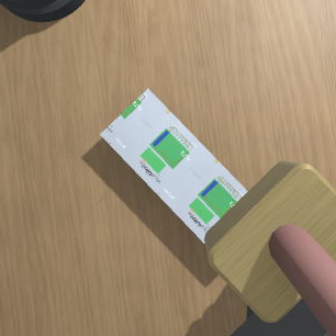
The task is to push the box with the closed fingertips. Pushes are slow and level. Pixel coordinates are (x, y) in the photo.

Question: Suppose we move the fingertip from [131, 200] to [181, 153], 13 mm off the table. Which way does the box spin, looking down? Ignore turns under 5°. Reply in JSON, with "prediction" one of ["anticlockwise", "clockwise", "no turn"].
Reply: {"prediction": "clockwise"}
